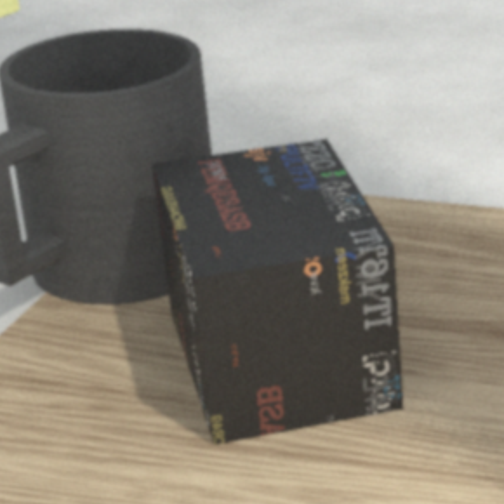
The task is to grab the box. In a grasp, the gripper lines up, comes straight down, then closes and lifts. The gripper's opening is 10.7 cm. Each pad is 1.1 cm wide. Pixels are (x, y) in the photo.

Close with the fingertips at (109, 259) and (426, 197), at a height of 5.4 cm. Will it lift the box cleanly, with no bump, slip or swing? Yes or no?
Yes
